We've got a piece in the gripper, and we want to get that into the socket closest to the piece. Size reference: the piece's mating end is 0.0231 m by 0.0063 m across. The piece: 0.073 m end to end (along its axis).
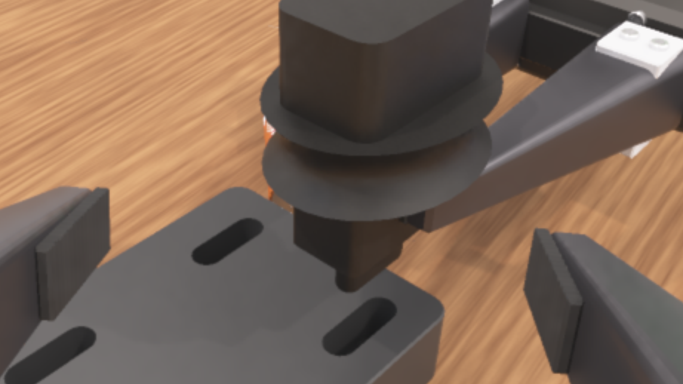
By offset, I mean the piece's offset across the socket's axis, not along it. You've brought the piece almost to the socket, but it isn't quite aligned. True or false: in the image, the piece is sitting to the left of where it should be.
False
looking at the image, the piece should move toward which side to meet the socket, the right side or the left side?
the left side
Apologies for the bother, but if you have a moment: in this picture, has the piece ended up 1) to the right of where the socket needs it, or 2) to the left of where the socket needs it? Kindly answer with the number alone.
1
